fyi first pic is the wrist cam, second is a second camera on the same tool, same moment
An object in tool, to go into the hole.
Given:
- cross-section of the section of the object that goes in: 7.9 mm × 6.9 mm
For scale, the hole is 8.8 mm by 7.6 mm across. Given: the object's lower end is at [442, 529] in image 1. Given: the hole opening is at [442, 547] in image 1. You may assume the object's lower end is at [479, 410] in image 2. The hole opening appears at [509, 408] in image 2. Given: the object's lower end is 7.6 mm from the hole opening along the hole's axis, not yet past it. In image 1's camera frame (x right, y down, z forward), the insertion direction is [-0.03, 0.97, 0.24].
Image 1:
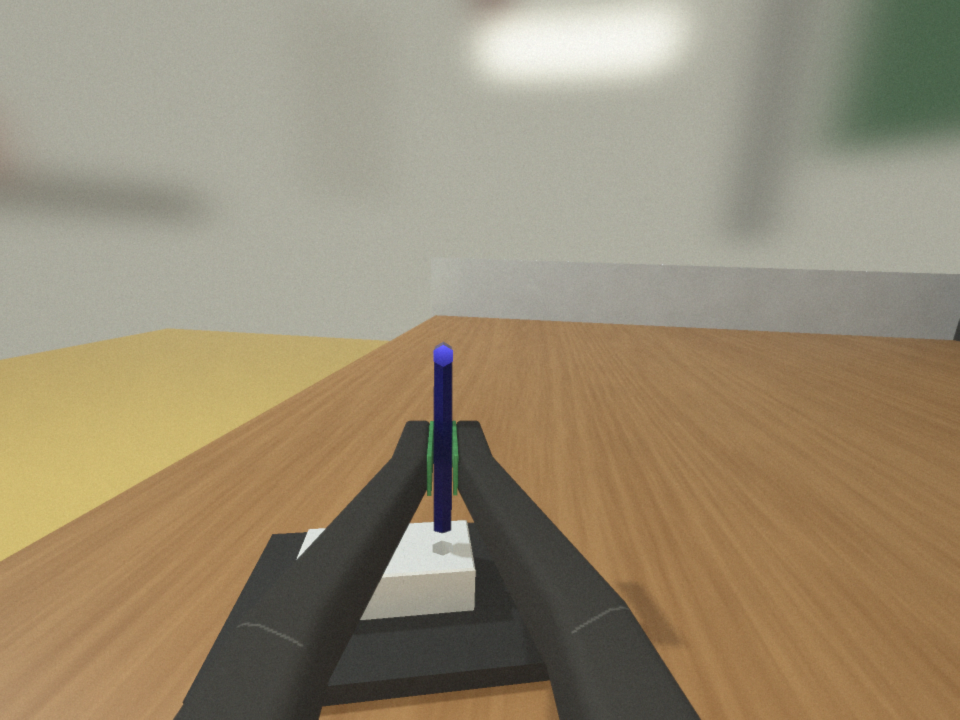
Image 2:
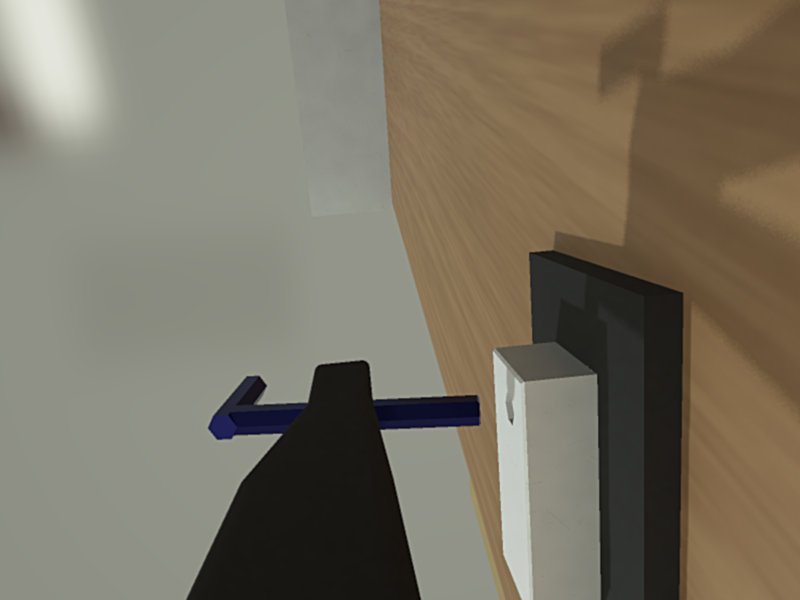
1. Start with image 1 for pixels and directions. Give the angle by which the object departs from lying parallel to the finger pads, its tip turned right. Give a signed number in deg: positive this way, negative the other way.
0
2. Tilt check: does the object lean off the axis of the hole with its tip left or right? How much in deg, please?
0°
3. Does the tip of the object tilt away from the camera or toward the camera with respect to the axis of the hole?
toward
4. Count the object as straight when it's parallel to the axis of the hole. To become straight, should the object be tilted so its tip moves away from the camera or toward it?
It should be tilted so its tip moves away from the camera.
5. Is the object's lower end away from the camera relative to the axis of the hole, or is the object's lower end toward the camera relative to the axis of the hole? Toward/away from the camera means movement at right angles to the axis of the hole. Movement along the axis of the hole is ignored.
away
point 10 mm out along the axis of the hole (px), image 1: [442, 525]
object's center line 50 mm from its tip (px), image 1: [443, 400]
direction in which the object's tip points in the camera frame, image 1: [-0.01, 1.00, 0.09]
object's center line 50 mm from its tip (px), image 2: [289, 418]
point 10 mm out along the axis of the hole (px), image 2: [471, 412]
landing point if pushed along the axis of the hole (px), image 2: [508, 407]
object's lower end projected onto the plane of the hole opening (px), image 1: [442, 546]
